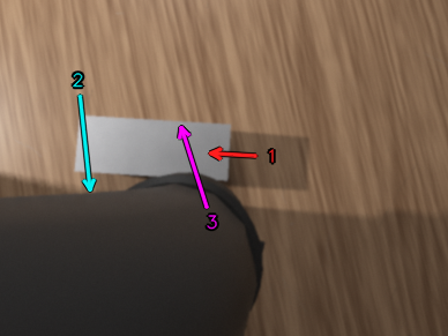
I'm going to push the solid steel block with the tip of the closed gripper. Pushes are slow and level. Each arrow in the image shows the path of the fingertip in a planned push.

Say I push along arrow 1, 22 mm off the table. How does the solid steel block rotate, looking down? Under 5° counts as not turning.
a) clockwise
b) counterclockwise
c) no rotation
c
